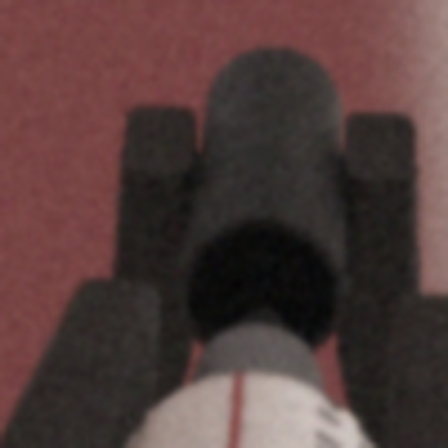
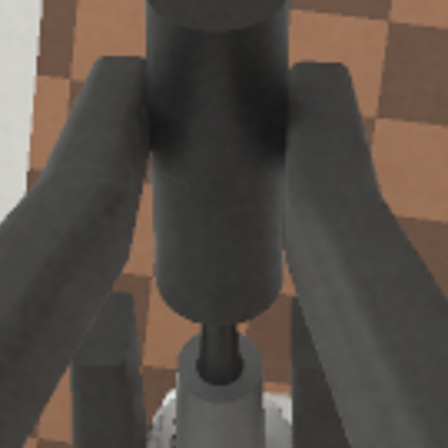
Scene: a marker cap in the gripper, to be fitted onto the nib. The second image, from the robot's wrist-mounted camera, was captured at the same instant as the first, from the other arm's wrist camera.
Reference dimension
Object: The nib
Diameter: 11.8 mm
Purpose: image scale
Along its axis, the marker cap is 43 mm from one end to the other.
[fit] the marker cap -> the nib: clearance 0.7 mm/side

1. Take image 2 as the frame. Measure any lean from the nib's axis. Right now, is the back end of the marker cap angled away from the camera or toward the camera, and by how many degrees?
Away from the camera, 3 degrees

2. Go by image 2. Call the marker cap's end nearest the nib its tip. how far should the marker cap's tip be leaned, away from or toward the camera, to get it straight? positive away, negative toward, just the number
+3°
